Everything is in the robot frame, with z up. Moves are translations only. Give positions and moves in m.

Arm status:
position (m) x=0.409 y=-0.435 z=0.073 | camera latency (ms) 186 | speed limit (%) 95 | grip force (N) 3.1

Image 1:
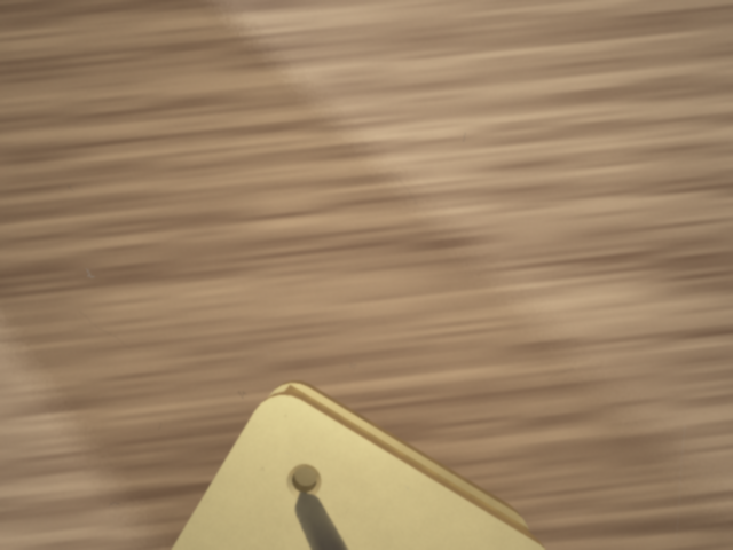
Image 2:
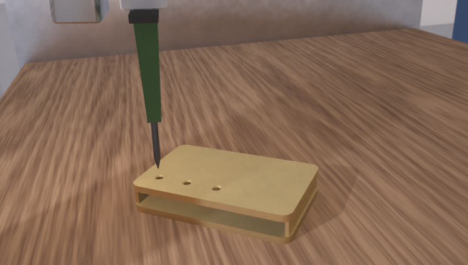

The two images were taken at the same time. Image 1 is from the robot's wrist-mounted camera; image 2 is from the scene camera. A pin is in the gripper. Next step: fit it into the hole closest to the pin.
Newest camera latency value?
186 ms
